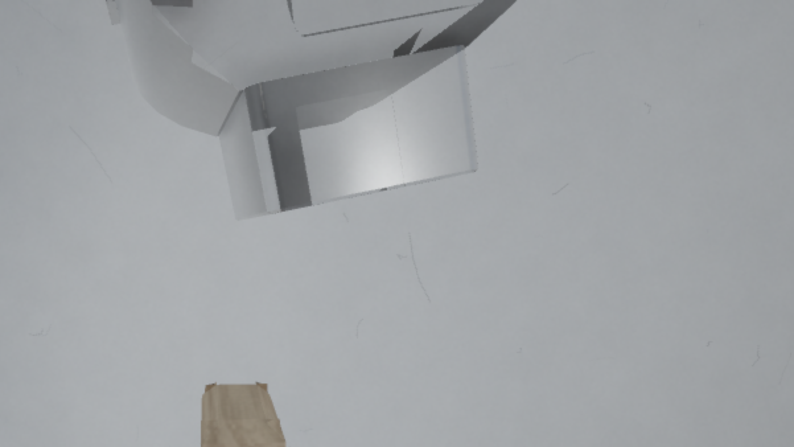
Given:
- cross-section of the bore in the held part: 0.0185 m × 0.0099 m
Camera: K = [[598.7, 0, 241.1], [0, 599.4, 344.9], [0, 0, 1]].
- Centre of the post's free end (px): (239, 400)
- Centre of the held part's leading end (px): (335, 200)
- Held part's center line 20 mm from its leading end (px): (305, 17)
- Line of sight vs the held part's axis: 90°
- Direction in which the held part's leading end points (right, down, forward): [0.20, 0.96, 0.20]
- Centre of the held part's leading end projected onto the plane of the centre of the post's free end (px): (329, 392)

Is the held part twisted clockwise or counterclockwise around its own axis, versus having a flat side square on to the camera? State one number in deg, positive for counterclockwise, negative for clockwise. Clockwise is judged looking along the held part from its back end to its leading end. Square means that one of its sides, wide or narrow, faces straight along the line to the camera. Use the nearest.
16

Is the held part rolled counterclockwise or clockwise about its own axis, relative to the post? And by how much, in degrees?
Counterclockwise, 4°

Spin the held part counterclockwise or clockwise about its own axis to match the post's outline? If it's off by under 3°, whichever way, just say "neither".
Clockwise

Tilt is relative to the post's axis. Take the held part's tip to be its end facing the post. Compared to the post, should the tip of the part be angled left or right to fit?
Left.

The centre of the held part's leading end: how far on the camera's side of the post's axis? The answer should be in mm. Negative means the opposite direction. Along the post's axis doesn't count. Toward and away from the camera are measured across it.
-3.9
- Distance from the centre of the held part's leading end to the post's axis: 11.7 mm
